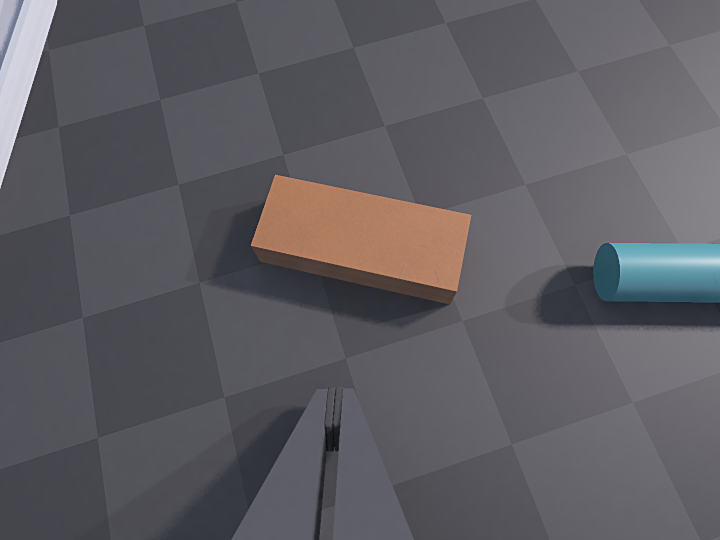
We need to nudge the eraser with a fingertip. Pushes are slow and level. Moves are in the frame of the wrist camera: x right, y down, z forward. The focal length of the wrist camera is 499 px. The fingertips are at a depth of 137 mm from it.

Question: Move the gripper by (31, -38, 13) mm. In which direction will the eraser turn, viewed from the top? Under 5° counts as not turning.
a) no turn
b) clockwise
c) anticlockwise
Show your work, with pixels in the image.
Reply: The push goes from (336, 399) to (440, 260).
In the image, it goes mostly up.
The center of mass is at (362, 239).
The push's line passes right of the center of mass.
Pushing up, right of the center of mass, turns it counterclockwise.
Answer: c
